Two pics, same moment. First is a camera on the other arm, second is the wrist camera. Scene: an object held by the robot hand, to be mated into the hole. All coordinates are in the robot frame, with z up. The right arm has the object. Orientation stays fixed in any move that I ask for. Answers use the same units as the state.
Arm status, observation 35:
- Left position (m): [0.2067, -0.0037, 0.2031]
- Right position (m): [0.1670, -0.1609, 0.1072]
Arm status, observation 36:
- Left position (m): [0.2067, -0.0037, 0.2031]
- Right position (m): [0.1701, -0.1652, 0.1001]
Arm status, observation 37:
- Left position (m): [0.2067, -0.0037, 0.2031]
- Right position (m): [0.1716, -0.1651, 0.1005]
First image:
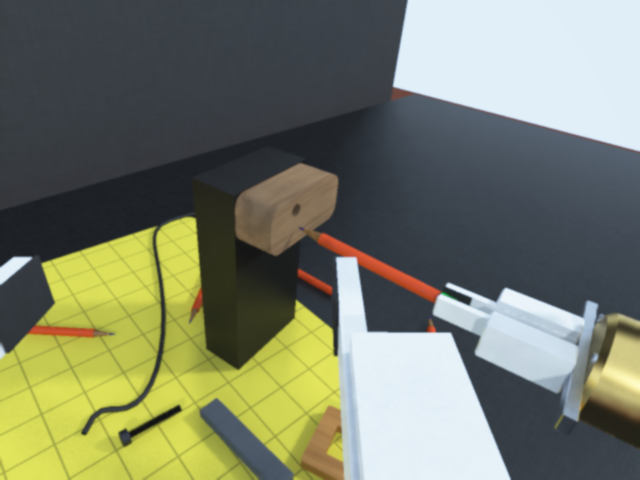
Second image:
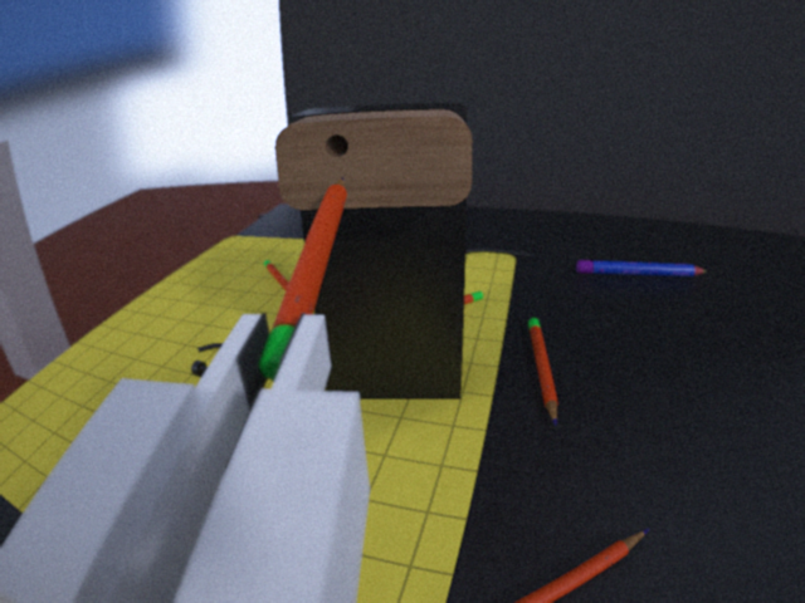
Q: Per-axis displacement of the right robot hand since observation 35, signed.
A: [0.0046, -0.0042, -0.0067]
